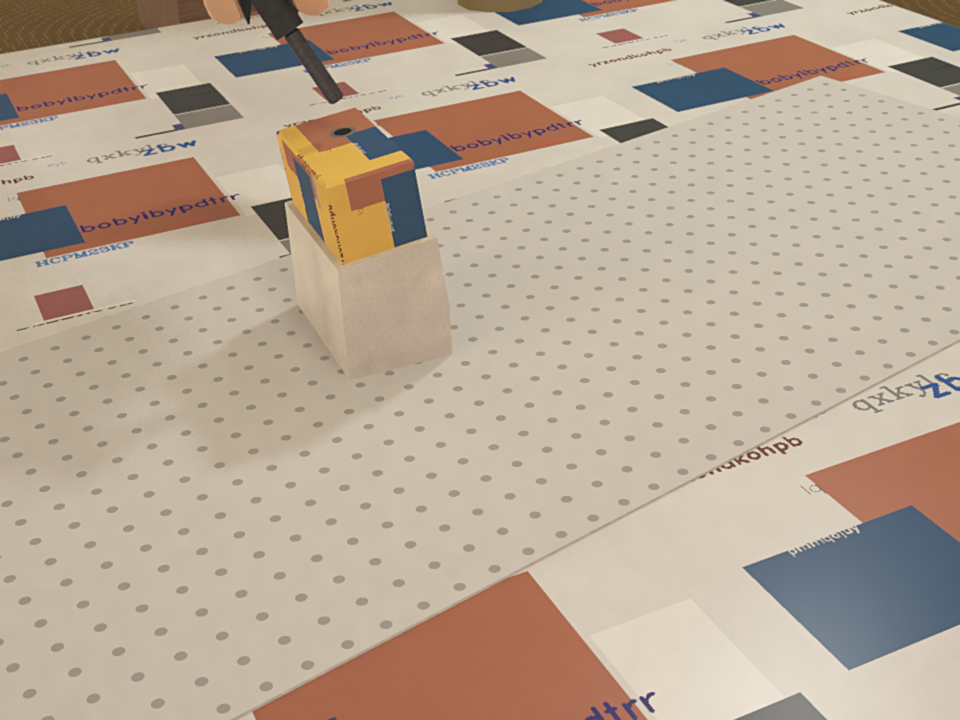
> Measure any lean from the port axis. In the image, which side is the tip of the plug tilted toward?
Right

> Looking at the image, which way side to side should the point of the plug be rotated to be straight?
Left

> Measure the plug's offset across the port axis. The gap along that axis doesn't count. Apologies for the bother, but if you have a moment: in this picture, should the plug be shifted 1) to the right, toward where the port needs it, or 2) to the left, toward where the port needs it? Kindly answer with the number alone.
2

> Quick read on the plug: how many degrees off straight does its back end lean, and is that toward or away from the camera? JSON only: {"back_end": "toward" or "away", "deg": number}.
{"back_end": "away", "deg": 14}

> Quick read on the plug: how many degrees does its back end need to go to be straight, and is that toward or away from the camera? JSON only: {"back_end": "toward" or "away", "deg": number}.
{"back_end": "toward", "deg": 14}

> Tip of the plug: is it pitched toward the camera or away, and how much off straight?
Toward, 14°
